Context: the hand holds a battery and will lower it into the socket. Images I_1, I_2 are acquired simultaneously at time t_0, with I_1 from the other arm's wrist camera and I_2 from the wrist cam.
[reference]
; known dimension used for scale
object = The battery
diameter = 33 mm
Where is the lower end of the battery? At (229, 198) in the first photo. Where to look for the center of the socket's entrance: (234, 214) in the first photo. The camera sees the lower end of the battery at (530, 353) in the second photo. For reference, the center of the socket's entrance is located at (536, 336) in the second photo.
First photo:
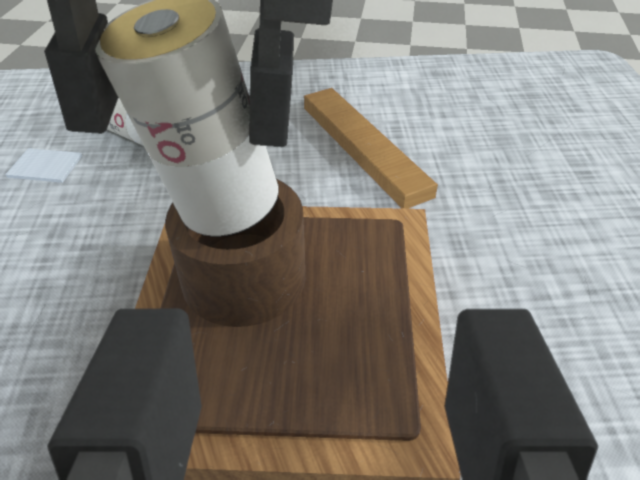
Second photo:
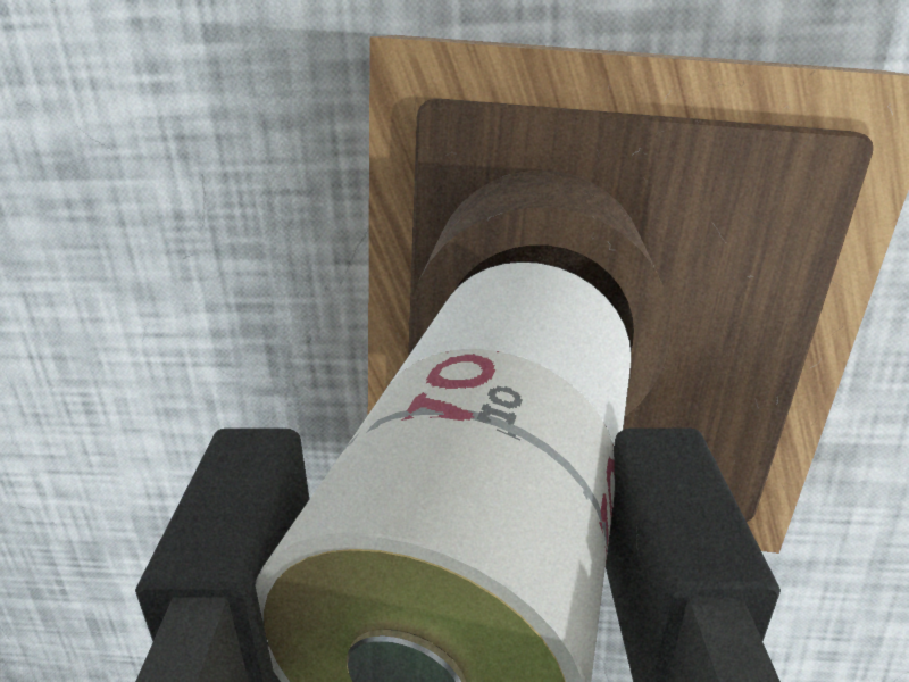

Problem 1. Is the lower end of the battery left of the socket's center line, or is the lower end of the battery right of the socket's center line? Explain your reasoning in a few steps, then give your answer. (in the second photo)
Tip at (530, 353), socket at (536, 336)
Gap along the axis ≈ 7.0 mm
Pushed straight in, it lands at (530, 336)
Its miss has a component of 6.2 px left
Scale that way ≈ 5.66 px/mm
Offset = 6.2 / 5.66 = 1.1 mm
Final answer: Left

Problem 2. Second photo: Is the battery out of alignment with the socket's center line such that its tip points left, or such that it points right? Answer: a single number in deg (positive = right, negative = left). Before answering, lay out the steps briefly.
Tip at (530, 353)
50 mm back along its center line: (442, 580)
If it were straight, that would be at (522, 568)
The difference has a component of 81.1 px left
At about 9.6 px/mm, that's 81.1 / 9.6 = 8.4 mm
Its tail end leans asin(8.4 / 50) = 10° that way, so its tip points right
Final answer: 10

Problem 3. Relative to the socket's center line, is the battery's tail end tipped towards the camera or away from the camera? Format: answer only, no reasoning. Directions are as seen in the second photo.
Away
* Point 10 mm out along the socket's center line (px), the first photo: (231, 191)
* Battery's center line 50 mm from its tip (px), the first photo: (173, 64)
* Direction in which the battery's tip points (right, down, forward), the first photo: [0.17, 0.65, 0.74]
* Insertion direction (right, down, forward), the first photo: [0.00, 0.71, 0.70]
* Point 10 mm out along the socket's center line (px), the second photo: (536, 361)
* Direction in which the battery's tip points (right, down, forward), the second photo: [0.28, -0.47, 0.84]
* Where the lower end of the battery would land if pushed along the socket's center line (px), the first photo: (231, 214)

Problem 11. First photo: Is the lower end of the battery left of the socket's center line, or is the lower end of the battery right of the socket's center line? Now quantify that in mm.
Left, 1.1 mm
